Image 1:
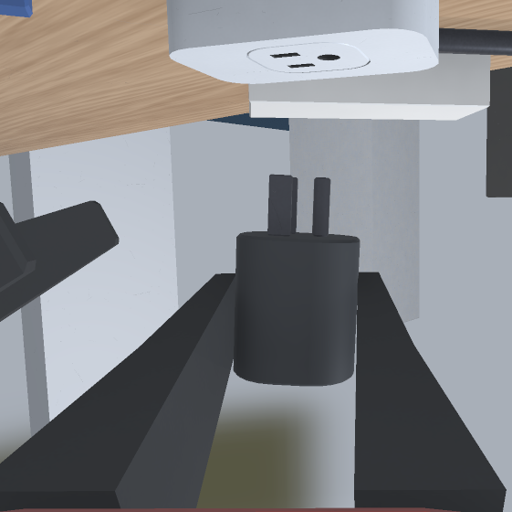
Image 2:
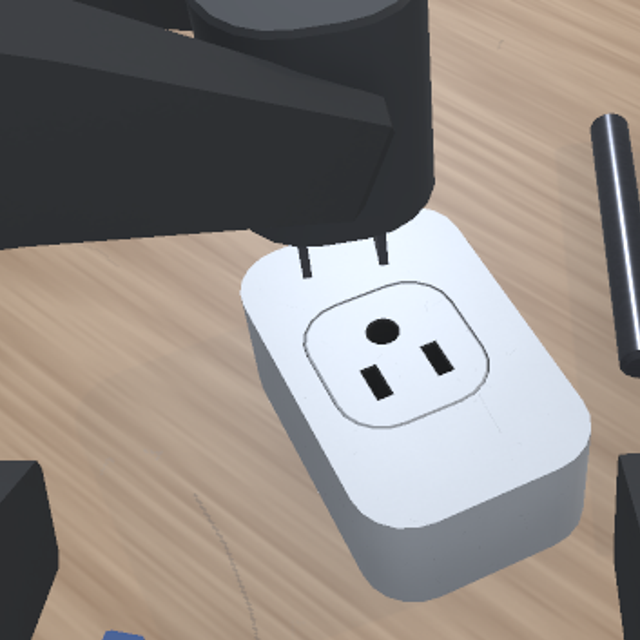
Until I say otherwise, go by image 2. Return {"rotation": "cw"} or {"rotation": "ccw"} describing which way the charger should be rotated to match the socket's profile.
{"rotation": "ccw"}

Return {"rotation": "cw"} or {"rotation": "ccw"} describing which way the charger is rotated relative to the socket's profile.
{"rotation": "cw"}

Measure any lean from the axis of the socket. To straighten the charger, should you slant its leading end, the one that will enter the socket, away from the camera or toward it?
toward

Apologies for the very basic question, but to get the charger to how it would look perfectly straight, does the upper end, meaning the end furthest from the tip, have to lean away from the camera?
Yes

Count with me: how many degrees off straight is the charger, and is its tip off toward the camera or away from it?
3 degrees, away from the camera.

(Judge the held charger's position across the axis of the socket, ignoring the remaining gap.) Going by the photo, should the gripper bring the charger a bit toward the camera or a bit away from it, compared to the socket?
A bit away from the camera, 3 mm.

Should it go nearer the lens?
No

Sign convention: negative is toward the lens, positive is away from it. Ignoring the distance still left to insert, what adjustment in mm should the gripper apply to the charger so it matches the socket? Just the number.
3

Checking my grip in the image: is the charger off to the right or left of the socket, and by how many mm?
Left, 8 mm

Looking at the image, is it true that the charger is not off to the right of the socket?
Yes
